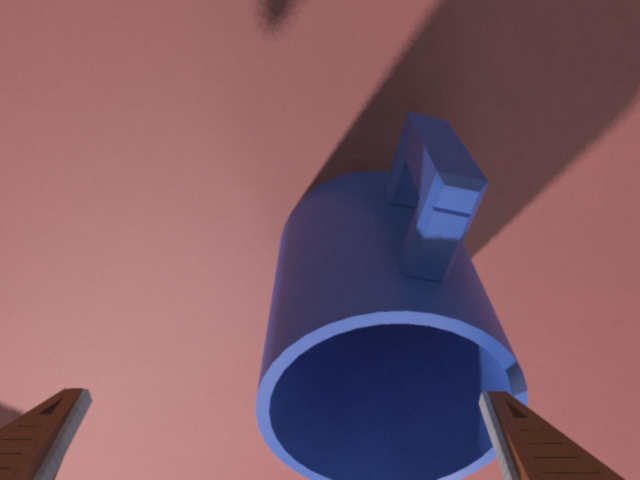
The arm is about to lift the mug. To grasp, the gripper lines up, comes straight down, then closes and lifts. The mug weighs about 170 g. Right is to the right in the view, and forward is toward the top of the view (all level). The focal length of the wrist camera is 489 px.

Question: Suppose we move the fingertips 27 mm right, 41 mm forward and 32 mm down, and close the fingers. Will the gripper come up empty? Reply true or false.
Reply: false

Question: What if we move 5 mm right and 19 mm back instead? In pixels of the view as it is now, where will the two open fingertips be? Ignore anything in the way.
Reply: (128, 443) and (487, 446)
